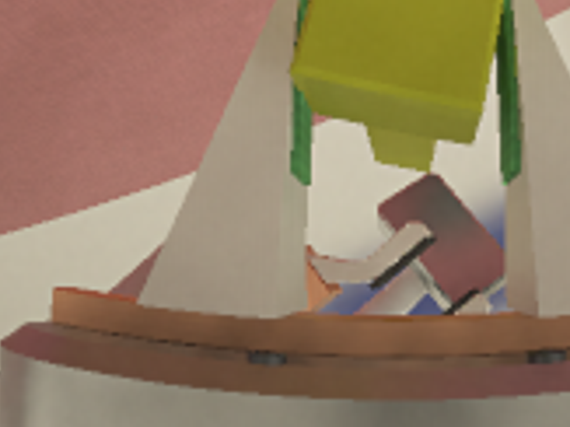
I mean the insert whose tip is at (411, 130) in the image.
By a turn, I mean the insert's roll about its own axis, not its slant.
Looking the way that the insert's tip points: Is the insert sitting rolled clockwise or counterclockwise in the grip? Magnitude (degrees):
clockwise, 12°
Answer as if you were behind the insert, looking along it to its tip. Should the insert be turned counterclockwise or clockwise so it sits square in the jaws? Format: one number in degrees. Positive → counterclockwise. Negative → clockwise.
+12
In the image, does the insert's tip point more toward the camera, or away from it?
away
